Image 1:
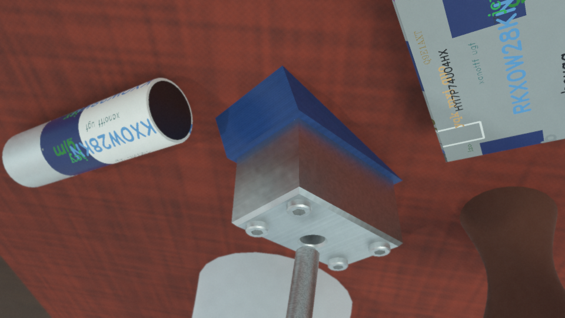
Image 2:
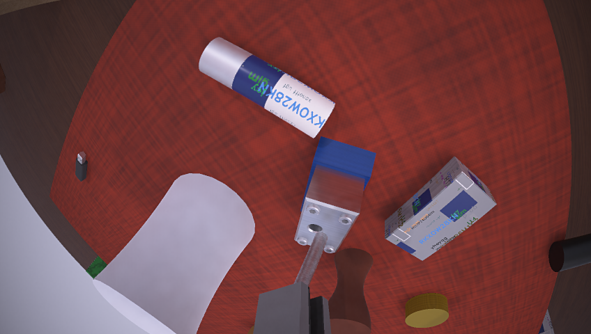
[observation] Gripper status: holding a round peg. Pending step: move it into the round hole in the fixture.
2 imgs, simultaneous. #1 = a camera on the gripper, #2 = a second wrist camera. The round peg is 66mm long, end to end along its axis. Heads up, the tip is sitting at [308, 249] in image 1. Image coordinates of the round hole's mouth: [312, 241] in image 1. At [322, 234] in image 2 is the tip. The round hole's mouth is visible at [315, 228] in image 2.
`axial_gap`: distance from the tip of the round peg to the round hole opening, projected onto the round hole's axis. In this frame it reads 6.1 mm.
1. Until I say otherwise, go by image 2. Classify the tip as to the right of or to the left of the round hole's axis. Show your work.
Tip at [322, 234], round hole at [315, 228]
Gap along the axis ≈ 6.1 mm
Pushed straight in, it lands at [324, 225]
Its miss has a component of 8.5 px right
Scale that way ≈ 1.8 px/mm
Offset = 8.5 / 1.8 = 4.7 mm
Answer: right
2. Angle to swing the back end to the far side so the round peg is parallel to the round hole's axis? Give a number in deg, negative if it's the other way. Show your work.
If it were straight, the round peg would be seen about 60° from end-on
It's seen about 54° from end-on
Its back end leans 60 - 54 = 6° to the near side, so its tip points to the far side
Answer: 6
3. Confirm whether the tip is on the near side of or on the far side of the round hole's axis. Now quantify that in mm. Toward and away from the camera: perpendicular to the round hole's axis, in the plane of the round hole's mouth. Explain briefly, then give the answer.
Image 2: tip at [322, 234], round hole at [315, 228]
Image 1: tip at [308, 249], round hole at [312, 241]
Let g be the gap along the axis, d the offset away from image 2's camera, and s the offset to the right in image 2
s ≈ 4.7 mm
In image 2 it looks 1.9 mm out along the axis: 0.86 g + 0.51 d - 0.01 s = 1.9
In image 1 it looks -1.3 mm across the axis (right is positive): 0.72 d + 0.7 s = -1.3
Solving: g = 6.0 mm, d = -6.4 mm
Answer: near side, 6.4 mm
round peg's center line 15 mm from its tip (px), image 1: [301, 299]
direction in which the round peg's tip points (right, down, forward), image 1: [0.16, -0.80, 0.58]
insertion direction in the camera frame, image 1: [0.01, -0.81, 0.59]
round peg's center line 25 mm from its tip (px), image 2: [306, 273]
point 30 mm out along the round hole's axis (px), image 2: [300, 276]
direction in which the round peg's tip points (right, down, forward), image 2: [0.37, -0.58, 0.73]
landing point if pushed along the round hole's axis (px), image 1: [307, 230]
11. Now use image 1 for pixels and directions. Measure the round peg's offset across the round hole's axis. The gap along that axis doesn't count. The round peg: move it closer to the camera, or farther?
Farther
